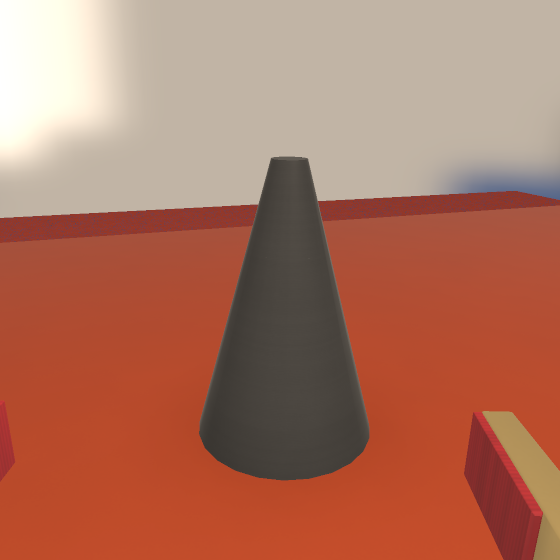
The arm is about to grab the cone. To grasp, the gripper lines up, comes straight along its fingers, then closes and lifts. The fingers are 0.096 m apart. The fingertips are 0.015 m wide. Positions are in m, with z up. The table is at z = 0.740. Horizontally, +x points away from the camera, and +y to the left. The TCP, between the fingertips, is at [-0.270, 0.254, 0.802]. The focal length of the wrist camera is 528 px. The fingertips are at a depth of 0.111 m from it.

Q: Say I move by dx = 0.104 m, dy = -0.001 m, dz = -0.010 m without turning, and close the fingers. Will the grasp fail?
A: No.

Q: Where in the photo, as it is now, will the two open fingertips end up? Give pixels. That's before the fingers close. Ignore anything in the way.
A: [142, 300] and [381, 305]

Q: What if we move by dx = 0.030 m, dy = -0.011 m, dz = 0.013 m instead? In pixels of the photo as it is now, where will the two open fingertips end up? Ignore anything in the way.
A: [103, 320] and [478, 329]

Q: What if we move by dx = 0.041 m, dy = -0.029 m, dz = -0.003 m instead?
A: [183, 356] and [519, 364]

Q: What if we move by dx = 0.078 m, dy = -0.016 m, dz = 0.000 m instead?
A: [164, 301] and [439, 306]
